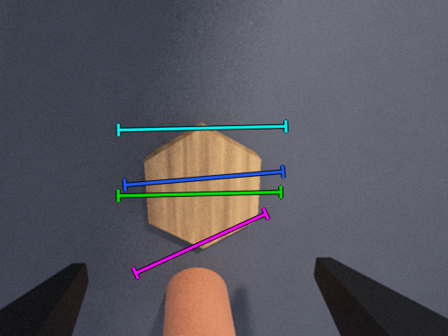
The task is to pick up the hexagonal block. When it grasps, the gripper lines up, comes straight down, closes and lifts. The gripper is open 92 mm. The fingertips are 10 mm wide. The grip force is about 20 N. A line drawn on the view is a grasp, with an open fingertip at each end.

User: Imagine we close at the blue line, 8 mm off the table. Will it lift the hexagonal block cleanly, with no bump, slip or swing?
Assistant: Yes
